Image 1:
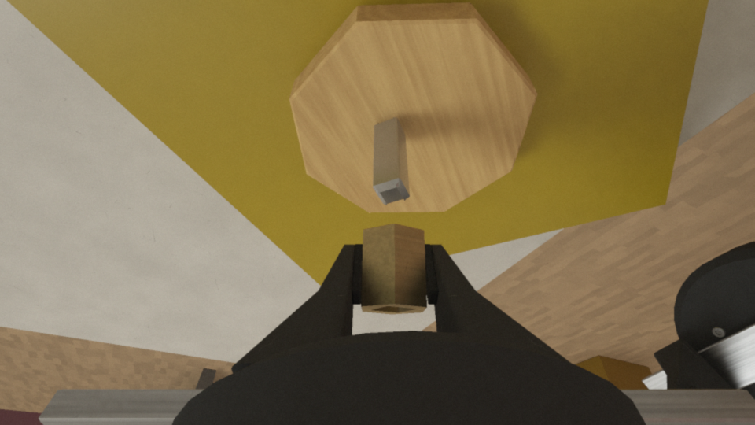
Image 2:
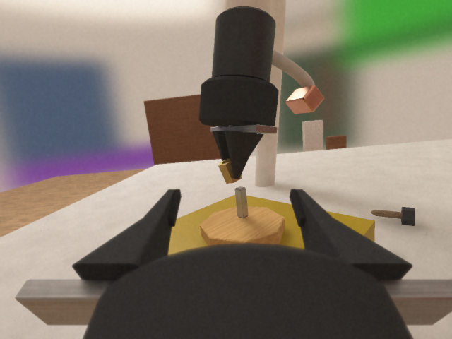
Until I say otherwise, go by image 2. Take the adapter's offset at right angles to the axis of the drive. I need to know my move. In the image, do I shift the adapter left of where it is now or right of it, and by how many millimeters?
Right of it, 5.7 mm
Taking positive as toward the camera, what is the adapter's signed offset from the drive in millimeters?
+2.7 mm
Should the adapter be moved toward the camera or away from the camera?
away from the camera
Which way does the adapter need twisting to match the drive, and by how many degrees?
Clockwise, 36°
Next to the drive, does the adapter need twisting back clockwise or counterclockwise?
clockwise
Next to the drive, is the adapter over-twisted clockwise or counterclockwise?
counterclockwise
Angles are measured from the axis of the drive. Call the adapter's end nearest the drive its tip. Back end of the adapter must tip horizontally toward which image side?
Right
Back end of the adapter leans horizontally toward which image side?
Left
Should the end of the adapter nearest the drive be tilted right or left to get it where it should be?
left
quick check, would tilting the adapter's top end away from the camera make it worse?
no
